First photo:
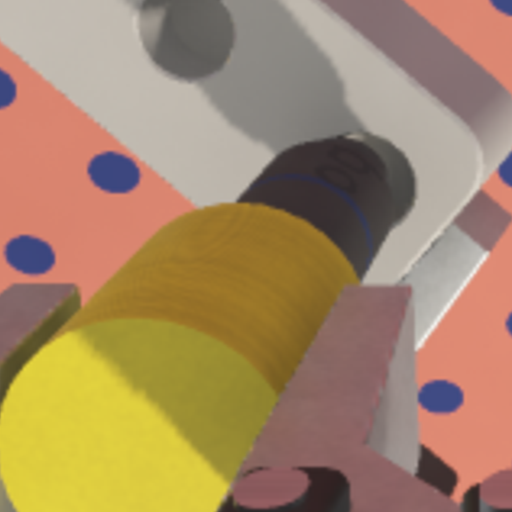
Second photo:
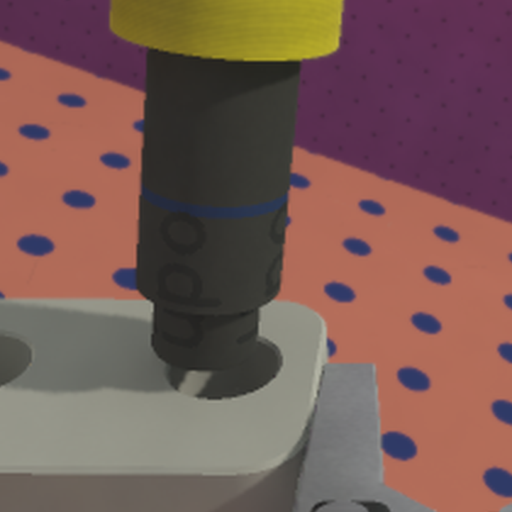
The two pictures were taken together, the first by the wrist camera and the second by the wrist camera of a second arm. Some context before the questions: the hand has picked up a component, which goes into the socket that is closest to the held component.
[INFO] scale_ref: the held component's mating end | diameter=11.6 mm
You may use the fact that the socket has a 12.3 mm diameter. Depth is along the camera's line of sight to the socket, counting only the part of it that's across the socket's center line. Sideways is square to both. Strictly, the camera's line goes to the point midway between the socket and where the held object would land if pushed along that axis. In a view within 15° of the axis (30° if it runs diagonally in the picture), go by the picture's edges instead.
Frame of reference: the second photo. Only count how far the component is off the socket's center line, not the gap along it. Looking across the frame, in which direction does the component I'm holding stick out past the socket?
To the left.
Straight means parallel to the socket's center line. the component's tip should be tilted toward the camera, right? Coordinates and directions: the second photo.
no
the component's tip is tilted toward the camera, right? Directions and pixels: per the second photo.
yes
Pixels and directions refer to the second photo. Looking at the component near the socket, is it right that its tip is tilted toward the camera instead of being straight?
Yes
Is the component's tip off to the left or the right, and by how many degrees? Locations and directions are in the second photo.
The left, 8°
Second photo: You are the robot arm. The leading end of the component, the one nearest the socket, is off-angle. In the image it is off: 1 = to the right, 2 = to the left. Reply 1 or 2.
2
